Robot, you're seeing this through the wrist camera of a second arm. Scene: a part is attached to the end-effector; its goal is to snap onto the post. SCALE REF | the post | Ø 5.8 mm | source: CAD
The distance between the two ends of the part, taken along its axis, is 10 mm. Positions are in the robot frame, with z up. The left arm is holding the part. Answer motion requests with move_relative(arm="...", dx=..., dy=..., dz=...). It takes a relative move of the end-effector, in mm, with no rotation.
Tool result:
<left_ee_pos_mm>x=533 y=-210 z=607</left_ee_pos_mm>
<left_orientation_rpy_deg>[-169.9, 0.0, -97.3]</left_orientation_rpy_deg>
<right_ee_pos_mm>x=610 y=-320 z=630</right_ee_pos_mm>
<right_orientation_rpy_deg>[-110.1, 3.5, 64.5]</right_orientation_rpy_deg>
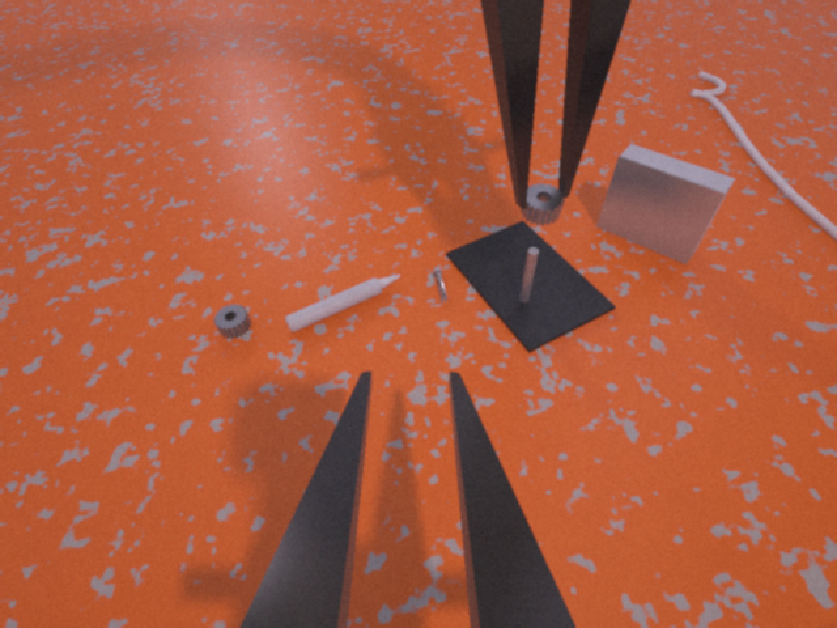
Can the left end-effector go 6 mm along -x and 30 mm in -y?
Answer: move_relative(arm="left", dx=-6, dy=-30, dz=0)

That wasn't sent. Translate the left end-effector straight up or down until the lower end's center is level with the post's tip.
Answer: move_relative(arm="left", dx=0, dy=0, dz=-27)
